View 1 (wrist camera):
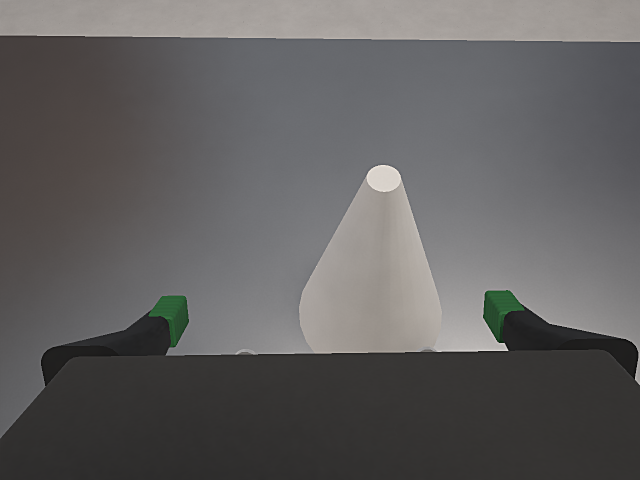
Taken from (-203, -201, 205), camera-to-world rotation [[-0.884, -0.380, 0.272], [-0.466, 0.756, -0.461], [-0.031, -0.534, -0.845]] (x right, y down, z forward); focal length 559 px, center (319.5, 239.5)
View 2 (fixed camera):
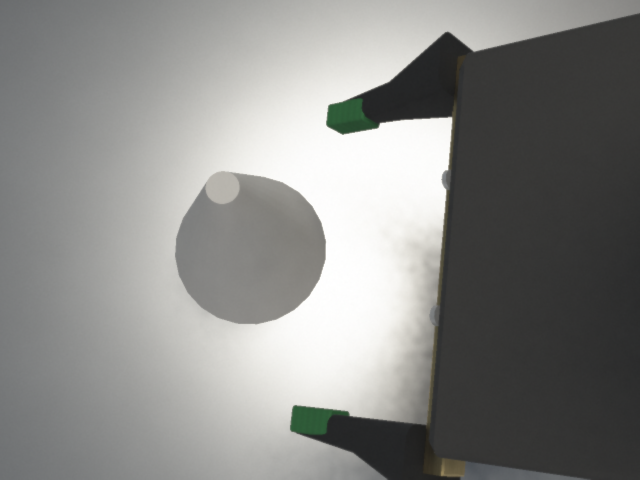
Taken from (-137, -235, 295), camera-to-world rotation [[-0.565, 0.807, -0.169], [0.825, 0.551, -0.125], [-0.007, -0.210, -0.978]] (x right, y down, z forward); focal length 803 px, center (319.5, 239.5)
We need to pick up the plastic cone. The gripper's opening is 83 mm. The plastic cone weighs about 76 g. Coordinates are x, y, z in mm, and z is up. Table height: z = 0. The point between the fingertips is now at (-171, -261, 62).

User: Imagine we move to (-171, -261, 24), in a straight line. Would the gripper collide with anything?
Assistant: No

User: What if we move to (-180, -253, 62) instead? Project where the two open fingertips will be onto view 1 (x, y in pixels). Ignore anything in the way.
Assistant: (197, 348) and (504, 344)

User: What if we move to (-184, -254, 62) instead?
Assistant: (212, 350) and (520, 345)

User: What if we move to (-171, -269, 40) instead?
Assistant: (217, 318) and (476, 314)

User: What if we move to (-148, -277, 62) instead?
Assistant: (155, 235) and (426, 229)

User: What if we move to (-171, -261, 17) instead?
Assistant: (217, 364) and (455, 361)

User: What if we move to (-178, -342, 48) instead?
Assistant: (338, 152) and (567, 147)
